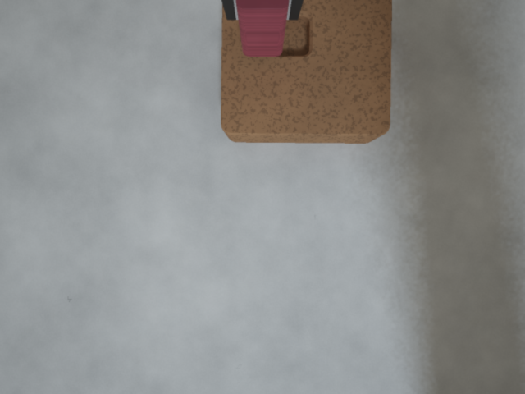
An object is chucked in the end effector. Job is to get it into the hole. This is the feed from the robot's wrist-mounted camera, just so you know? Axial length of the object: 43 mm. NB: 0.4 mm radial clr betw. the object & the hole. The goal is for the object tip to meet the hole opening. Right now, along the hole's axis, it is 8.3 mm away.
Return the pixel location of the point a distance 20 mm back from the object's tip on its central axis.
(262, 15)
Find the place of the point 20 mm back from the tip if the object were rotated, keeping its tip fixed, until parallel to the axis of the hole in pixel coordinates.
(261, 15)
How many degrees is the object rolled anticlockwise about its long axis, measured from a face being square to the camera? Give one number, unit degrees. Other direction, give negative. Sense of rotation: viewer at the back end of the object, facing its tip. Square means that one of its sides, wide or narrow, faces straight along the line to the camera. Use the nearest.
0
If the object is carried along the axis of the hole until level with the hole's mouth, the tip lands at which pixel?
(262, 44)
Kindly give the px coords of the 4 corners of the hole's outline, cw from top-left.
(270, 14), (310, 14), (309, 54), (270, 54)
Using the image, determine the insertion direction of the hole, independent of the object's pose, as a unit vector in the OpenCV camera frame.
[0.03, 0.00, 1.00]
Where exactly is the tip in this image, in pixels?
(262, 36)
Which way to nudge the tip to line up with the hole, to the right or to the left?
right
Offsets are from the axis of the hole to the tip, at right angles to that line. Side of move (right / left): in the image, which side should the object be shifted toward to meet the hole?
Right
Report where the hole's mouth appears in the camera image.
(290, 34)
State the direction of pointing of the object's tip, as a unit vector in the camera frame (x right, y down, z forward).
[0.00, 0.00, 1.00]
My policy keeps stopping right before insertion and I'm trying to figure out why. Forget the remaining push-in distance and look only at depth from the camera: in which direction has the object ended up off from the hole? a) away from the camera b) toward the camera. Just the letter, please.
b
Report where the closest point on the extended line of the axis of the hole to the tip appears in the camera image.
(291, 26)
